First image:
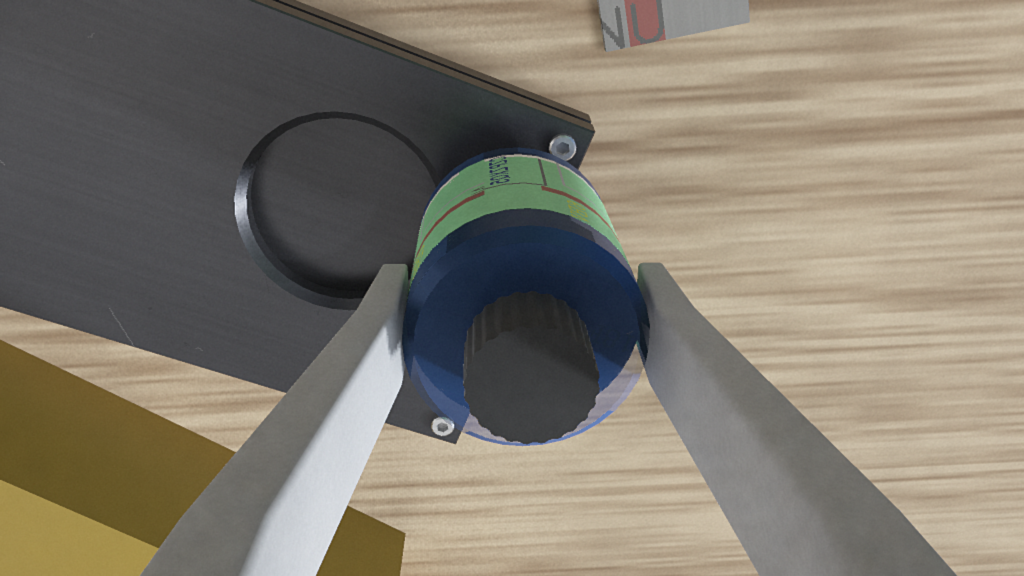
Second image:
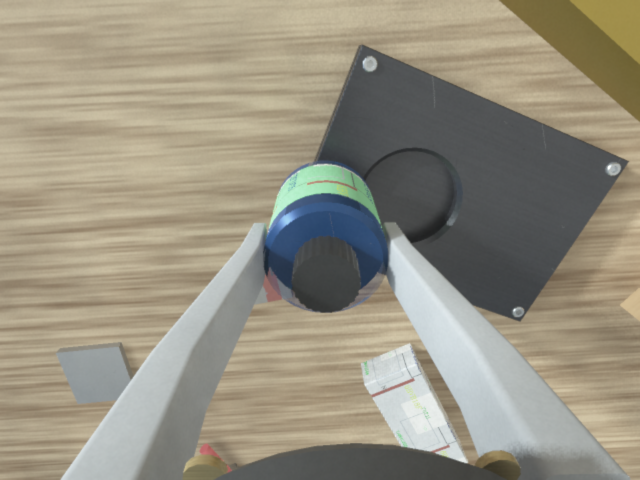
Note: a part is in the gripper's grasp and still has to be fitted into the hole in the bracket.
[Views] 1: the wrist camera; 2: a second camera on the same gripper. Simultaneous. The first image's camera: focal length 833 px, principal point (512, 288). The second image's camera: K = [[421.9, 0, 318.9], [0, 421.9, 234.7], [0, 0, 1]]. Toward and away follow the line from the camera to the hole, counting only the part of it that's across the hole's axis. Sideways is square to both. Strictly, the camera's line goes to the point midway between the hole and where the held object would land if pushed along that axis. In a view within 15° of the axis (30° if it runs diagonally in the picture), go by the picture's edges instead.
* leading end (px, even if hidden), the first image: (514, 236)
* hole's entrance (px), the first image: (342, 216)
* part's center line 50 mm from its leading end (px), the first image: (527, 346)
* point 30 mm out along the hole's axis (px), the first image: (317, 274)
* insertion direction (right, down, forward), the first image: [-0.02, -0.45, 0.89]
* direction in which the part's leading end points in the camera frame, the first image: [-0.04, -0.41, 0.91]
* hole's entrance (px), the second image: (409, 200)
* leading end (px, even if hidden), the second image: (324, 205)
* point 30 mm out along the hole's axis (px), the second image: (426, 225)
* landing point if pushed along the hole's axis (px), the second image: (323, 198)
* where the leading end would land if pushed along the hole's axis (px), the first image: (513, 220)
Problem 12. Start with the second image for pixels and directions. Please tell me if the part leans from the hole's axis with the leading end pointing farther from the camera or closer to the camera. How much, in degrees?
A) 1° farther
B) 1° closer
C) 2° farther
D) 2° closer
D
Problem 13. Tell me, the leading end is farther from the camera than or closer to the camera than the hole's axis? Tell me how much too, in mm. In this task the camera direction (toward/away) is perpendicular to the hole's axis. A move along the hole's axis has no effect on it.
closer, 15.9 mm
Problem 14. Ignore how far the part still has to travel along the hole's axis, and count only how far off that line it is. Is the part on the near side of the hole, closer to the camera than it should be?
Yes
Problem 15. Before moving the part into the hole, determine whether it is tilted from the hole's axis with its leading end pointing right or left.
right
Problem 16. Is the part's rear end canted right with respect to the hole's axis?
no
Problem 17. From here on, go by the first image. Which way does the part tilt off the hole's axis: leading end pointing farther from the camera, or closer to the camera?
farther
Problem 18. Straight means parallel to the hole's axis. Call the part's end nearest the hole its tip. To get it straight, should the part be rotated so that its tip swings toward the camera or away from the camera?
Toward the camera
